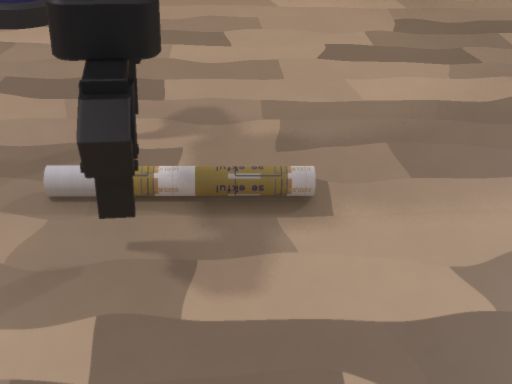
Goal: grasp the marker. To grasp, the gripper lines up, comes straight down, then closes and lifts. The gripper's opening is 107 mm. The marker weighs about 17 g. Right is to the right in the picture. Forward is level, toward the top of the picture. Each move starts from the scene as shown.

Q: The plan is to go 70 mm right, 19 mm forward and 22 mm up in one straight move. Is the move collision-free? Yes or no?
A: Yes

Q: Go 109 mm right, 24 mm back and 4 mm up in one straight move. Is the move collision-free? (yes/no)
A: yes

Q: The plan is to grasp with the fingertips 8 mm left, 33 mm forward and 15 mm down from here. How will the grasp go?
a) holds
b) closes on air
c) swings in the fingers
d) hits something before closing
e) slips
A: a
